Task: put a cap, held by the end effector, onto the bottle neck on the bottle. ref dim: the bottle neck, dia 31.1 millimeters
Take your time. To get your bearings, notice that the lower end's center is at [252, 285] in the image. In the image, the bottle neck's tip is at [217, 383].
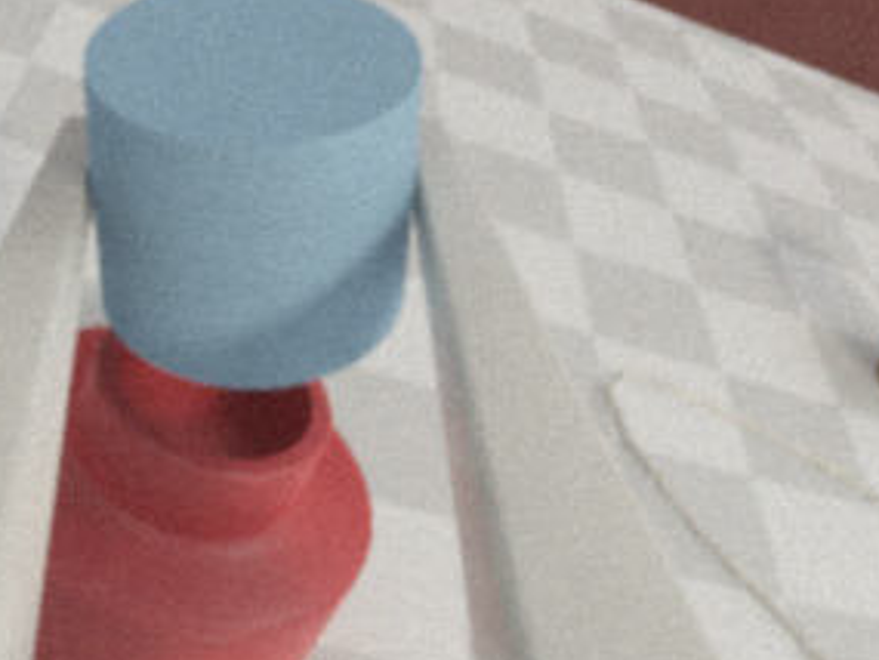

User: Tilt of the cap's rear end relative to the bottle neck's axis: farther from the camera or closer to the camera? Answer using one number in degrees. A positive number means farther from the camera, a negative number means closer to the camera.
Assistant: -6
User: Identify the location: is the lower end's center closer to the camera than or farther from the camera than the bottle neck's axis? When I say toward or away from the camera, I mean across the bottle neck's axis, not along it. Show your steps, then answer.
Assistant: Lower end at [252, 285], bottle neck at [217, 383]
Gap along the axis ≈ 15.3 mm
Pushed straight on, it lands at [212, 375]
Its miss has a component of 4.9 px farther from the camera
Scale that way ≈ 5.2 px/mm
Offset = 4.9 / 5.2 = 0.9 mm
Answer: Farther
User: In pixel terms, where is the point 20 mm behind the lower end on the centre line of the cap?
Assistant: [252, 144]
